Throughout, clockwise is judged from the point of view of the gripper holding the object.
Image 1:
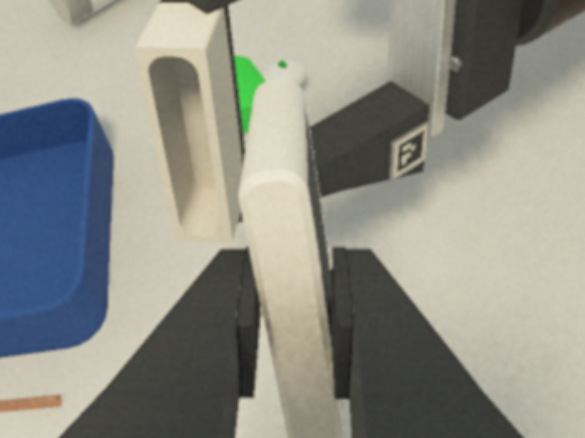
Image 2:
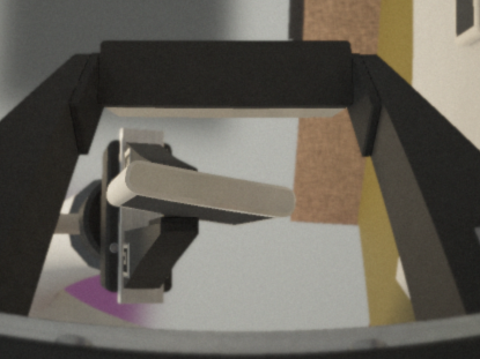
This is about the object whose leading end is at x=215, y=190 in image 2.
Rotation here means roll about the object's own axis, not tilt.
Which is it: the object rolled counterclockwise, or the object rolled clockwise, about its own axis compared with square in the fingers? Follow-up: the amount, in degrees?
Counterclockwise, 8.6 degrees
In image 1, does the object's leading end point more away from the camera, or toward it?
Away
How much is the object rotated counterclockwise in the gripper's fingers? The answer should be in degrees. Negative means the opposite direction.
8.6
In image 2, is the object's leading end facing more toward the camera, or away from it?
Toward
